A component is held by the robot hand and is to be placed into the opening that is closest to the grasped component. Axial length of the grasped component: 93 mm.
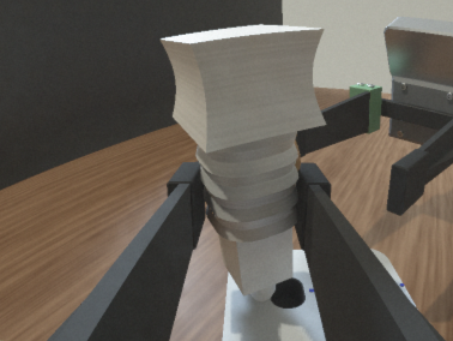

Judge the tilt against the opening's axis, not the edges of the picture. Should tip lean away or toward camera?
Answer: toward

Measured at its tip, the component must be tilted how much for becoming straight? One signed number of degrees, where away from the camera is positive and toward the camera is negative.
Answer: -8°

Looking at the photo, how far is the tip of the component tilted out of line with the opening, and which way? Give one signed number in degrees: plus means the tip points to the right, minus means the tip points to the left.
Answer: 3°

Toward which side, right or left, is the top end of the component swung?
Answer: left

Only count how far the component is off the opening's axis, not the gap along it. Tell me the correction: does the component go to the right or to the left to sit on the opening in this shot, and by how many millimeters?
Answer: To the right, 11 millimeters

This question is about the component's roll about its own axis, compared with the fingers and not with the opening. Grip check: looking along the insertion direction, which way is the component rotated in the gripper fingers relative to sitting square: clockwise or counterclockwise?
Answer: Counterclockwise

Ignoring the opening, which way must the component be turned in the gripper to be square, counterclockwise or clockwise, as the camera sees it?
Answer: It must be turned clockwise in the gripper.

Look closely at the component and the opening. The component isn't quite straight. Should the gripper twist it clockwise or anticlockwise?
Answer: clockwise

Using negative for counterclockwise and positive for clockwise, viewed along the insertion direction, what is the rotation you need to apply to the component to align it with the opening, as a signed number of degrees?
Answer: +23°

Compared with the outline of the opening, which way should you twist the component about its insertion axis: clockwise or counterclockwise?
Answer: Twist it clockwise.
